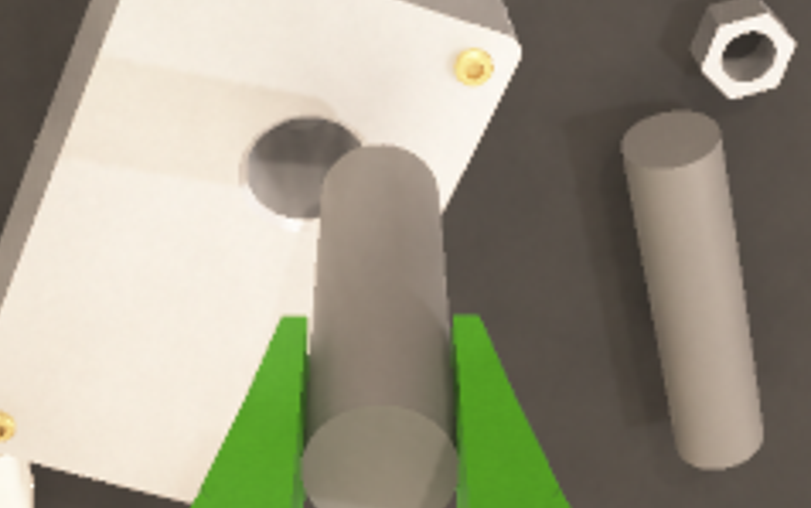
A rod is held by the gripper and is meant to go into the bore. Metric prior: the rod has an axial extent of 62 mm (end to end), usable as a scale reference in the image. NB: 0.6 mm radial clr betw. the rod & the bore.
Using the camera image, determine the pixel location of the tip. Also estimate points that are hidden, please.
[380, 198]

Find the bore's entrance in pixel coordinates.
[307, 174]

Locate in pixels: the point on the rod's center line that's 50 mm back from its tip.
[380, 404]

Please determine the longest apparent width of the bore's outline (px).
122 px

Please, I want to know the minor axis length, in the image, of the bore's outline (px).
101 px

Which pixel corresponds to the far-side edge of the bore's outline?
[316, 223]

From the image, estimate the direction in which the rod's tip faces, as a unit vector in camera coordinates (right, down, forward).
[0.00, -0.24, 0.97]

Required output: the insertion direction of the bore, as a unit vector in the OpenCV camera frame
[-0.11, -0.38, 0.92]

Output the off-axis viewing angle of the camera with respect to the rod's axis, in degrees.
25 degrees

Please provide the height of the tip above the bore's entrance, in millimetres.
12.2 mm

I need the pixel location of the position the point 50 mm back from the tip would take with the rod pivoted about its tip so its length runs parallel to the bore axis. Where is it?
[433, 461]

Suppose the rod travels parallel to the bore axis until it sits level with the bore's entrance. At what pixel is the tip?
[370, 147]

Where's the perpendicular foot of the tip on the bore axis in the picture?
[315, 225]

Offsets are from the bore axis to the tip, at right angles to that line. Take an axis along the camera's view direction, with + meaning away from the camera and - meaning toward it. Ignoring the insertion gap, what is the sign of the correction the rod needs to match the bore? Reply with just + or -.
+

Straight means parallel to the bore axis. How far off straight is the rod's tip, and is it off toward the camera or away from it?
10°, away from the camera

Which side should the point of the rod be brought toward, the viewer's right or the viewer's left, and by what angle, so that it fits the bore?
The viewer's left, 5°

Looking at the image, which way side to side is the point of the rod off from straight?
Right
